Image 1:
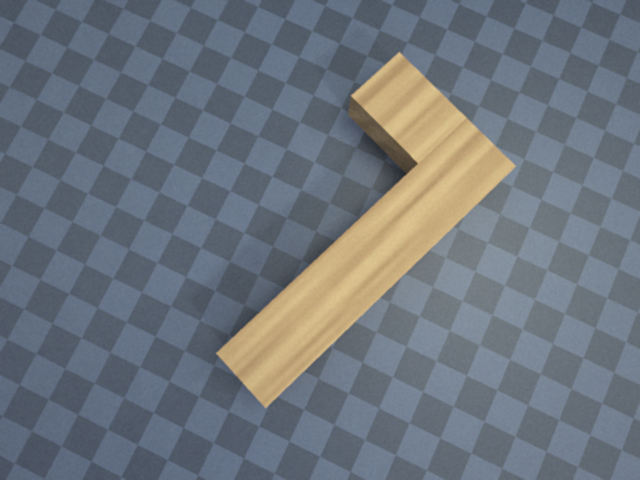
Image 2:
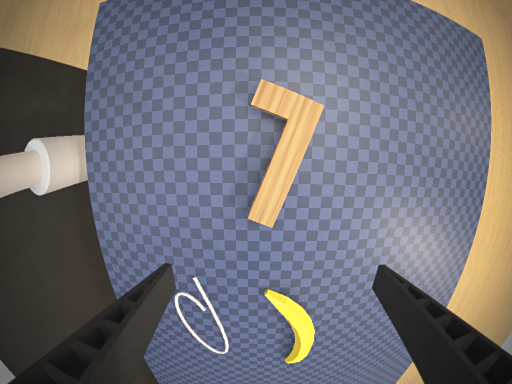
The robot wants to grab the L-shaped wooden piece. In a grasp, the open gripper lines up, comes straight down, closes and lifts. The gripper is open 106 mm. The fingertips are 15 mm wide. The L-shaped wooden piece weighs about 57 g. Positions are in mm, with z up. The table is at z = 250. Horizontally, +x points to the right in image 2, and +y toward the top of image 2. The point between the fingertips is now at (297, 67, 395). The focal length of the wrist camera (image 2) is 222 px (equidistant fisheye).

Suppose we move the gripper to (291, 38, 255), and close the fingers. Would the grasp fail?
Yes.

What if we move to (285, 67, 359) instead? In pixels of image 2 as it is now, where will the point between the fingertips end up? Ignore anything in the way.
(255, 249)

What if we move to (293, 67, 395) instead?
(269, 282)

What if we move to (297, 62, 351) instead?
(273, 249)

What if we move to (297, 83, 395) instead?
(279, 256)

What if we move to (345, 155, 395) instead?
(387, 99)

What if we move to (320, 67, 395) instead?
(322, 280)

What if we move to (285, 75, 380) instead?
(254, 254)

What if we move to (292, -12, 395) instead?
(263, 366)
